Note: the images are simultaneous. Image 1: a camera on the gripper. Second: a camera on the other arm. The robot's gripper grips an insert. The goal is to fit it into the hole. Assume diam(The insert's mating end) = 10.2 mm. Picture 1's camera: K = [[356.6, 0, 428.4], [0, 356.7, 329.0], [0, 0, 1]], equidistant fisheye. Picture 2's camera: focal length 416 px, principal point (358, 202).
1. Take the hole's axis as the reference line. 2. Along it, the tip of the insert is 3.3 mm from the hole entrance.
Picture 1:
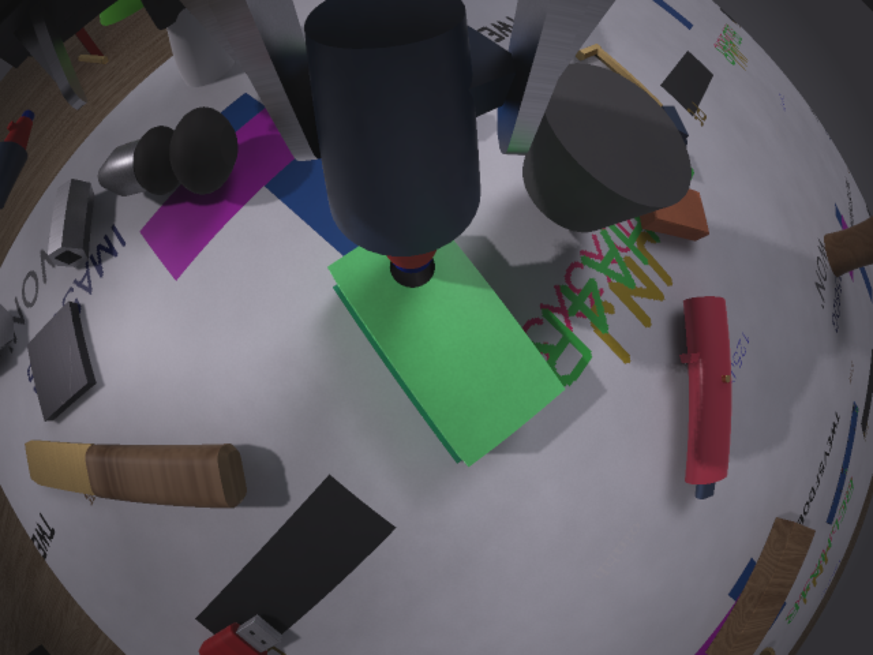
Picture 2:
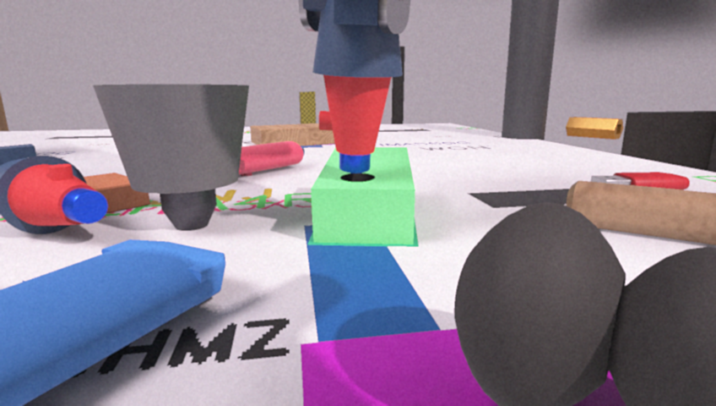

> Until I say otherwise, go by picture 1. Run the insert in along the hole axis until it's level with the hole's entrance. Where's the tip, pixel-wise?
(411, 260)
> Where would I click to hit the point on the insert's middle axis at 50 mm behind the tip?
(393, 99)
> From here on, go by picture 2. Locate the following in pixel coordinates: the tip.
(354, 168)
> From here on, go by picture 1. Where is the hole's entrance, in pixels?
(412, 266)
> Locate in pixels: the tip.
(411, 254)
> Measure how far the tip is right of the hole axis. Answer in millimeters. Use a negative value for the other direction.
0
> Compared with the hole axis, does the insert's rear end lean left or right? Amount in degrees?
Left, 3.5°
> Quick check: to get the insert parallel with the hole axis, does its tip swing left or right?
Left
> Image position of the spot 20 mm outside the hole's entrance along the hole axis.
(413, 230)
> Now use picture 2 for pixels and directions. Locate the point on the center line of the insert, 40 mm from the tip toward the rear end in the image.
(358, 34)
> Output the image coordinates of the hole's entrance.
(357, 177)
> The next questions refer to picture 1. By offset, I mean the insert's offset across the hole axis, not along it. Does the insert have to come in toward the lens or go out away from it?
in
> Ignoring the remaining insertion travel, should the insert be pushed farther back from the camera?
No.
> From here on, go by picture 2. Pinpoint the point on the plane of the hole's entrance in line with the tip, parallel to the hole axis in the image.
(354, 178)
